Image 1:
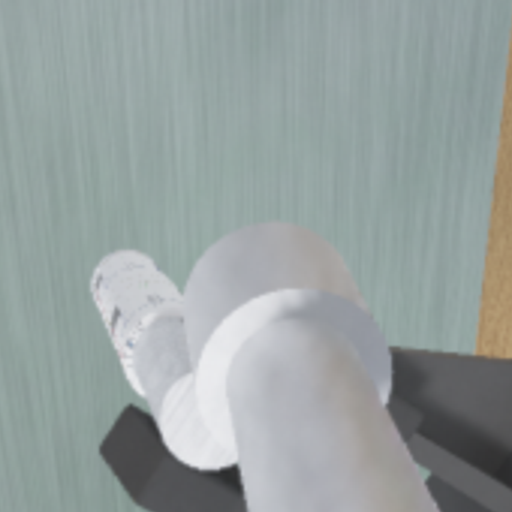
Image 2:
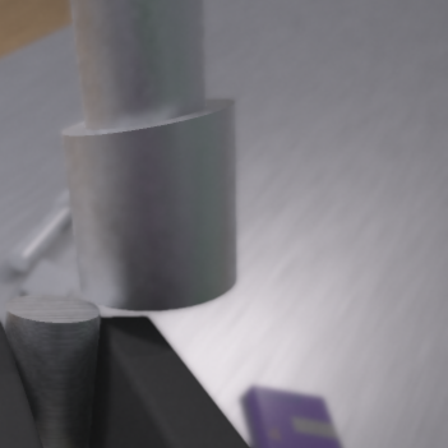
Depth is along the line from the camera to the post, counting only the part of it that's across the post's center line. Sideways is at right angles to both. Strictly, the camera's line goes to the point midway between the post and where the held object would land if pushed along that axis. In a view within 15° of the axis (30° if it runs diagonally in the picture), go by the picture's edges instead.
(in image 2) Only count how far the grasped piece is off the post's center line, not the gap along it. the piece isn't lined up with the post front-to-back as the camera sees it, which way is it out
back, away from the camera

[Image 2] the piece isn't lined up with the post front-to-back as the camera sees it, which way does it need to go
forward, toward the camera

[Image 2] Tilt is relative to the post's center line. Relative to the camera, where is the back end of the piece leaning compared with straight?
Toward the camera

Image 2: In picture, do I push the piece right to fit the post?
No

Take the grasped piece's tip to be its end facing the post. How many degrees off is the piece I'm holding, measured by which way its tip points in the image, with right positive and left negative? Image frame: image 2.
9°
